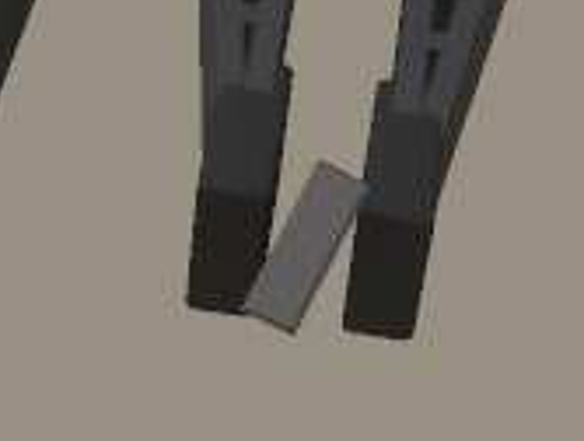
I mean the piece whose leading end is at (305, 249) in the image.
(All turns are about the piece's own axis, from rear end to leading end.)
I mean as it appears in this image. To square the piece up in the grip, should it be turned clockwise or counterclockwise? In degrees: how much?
Counterclockwise, 19°
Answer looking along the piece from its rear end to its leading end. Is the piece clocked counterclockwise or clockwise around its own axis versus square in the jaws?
Counterclockwise
